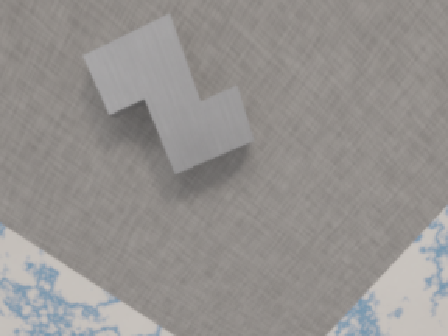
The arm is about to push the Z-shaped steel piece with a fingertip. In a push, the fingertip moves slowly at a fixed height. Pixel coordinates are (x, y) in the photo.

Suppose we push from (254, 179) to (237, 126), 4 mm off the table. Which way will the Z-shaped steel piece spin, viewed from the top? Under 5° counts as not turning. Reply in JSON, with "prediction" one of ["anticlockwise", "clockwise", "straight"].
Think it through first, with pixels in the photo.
In the photo, it goes mostly up.
The center of mass is at (173, 102).
The push's line passes right of the center of mass.
Pushing up, right of the center of mass, turns it counterclockwise.
Answer: {"prediction": "anticlockwise"}
